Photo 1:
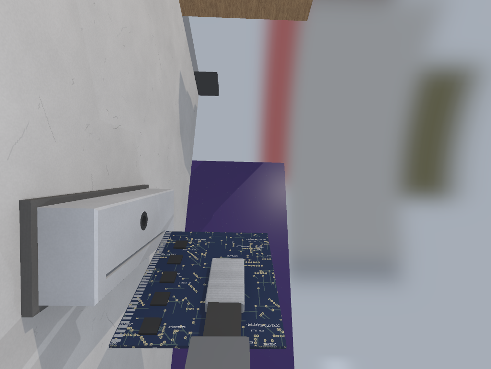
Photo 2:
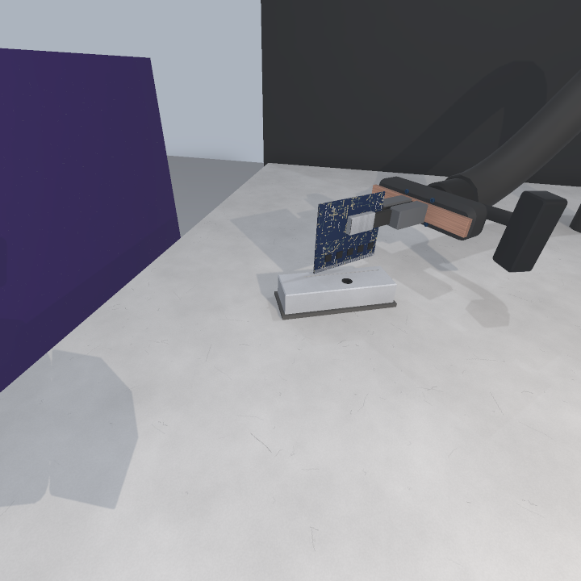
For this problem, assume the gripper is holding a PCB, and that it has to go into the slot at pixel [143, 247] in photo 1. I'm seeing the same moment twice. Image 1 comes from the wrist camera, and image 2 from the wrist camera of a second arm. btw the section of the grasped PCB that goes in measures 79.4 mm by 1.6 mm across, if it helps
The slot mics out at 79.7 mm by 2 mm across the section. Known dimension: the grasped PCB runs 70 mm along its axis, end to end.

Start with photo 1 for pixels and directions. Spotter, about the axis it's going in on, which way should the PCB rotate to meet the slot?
Clockwise
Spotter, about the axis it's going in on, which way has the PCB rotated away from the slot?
Counterclockwise
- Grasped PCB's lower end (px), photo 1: (145, 273)
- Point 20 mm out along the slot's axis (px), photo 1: (179, 247)
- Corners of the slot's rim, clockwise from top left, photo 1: (107, 273), (164, 229), (164, 232), (107, 277)
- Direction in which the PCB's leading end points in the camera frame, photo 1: [-1.00, -0.02, -0.02]
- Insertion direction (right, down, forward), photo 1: [-1.00, -0.02, -0.02]
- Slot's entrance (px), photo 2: (341, 273)
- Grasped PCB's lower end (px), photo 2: (344, 263)
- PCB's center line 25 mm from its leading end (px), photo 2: (347, 241)
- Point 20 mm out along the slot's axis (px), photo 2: (344, 255)
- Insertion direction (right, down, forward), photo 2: [-0.03, 0.83, 0.55]
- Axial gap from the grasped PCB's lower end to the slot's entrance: 0.35 cm
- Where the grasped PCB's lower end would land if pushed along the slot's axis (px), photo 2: (344, 266)
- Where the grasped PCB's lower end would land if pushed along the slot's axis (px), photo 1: (138, 273)
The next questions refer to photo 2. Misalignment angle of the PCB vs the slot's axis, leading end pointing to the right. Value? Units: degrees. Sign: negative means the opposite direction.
0
